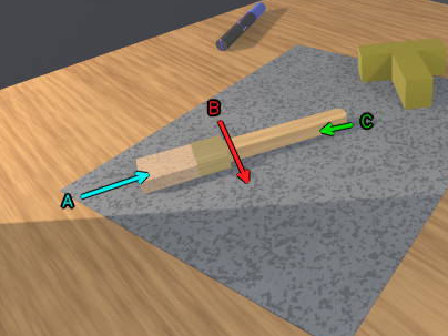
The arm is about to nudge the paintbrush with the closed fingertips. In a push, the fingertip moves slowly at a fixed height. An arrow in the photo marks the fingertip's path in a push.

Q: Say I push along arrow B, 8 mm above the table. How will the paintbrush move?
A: It slides, and turns counterclockwise by about 35° (seen from above).
